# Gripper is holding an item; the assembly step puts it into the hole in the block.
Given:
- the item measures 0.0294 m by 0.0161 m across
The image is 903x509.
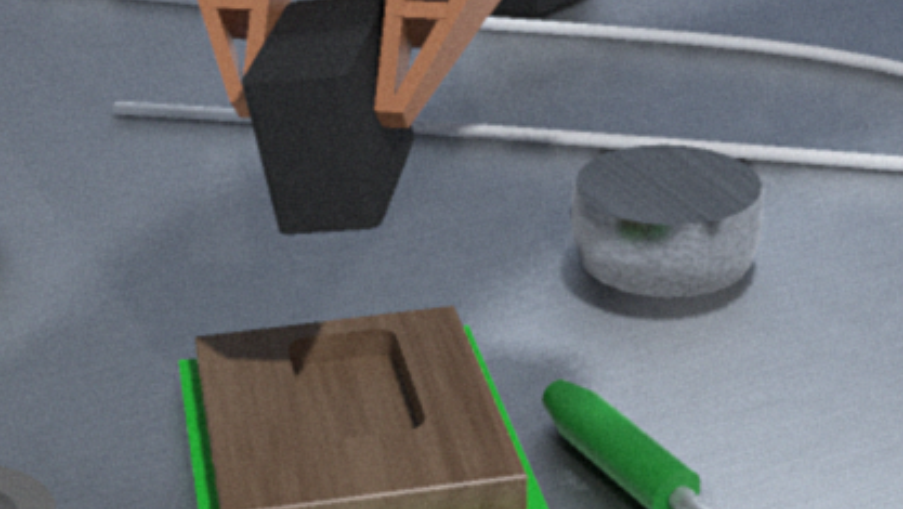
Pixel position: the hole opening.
(354, 381)

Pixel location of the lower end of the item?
(349, 184)

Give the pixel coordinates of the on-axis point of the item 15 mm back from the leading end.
(329, 96)

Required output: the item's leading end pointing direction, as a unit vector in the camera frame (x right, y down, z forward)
[0.20, 0.83, 0.52]

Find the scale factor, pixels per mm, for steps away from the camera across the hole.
3.2

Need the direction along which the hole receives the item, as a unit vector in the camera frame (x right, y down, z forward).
[0.05, 0.86, 0.51]

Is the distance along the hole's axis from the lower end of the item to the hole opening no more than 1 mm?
No

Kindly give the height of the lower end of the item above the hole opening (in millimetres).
38.6

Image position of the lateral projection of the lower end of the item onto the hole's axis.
(343, 173)

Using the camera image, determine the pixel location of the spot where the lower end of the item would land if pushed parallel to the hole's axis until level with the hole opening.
(359, 394)

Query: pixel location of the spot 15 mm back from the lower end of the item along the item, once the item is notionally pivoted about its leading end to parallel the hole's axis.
(344, 93)

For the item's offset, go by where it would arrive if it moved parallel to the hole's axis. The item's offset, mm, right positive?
0.8 mm

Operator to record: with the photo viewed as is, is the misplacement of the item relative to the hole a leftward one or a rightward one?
Rightward

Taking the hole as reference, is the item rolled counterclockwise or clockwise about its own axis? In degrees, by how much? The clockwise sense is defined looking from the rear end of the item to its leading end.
22 degrees clockwise

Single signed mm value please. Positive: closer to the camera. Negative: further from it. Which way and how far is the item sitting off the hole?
4.1

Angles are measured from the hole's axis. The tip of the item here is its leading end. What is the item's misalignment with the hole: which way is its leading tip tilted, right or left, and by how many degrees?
Right, 9 degrees

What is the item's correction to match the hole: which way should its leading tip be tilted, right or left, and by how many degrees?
Left, 9 degrees

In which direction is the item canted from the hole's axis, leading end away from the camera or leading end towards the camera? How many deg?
1 degree away

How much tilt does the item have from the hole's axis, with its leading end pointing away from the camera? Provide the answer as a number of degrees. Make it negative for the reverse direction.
+1
